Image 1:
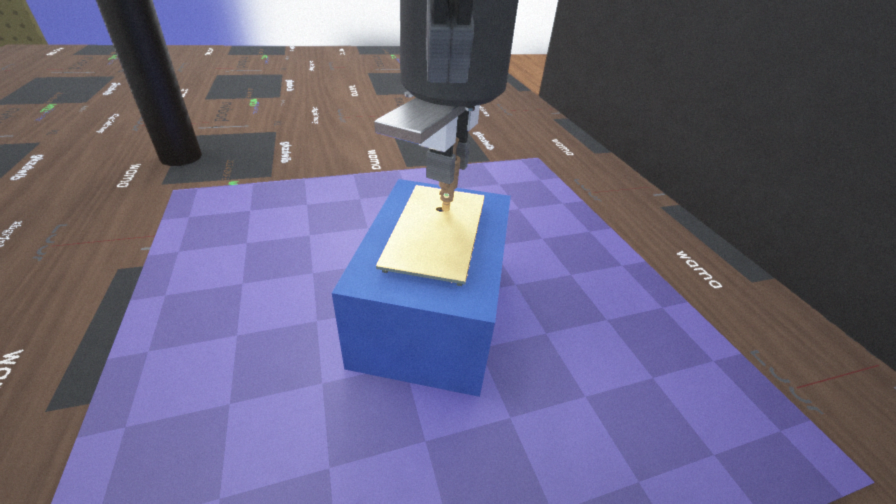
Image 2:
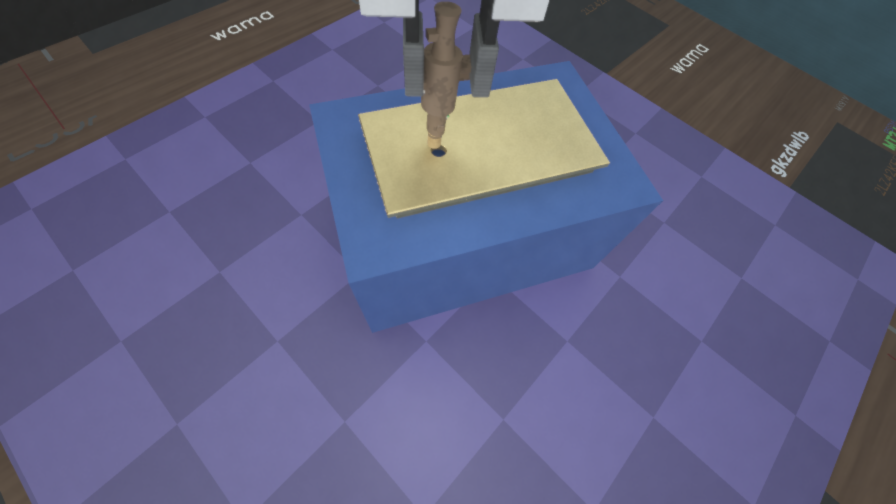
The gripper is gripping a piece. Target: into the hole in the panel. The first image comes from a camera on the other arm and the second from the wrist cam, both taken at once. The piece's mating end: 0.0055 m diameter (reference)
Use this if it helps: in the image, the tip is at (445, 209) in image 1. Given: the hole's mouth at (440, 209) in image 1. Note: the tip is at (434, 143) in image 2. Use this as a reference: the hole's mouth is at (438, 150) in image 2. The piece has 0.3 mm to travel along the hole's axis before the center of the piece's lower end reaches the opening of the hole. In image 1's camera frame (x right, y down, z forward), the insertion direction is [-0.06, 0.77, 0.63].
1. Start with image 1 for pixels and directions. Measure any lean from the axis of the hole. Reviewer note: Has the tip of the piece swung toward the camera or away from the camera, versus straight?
The tip has swung 3° away from the camera.
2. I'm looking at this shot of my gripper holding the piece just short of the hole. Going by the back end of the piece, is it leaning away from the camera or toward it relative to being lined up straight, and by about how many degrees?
Toward the camera, 3°
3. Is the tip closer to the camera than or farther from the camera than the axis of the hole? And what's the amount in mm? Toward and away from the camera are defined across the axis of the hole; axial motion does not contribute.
Farther, 0.3 mm
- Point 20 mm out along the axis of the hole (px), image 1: (441, 183)
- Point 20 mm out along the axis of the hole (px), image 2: (441, 110)
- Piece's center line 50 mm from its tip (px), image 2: (447, 12)
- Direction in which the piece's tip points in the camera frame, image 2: [-0.11, 0.48, 0.87]
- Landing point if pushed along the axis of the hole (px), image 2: (433, 144)
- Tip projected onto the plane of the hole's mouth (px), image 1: (445, 209)
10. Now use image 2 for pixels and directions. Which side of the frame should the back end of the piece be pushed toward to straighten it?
Left
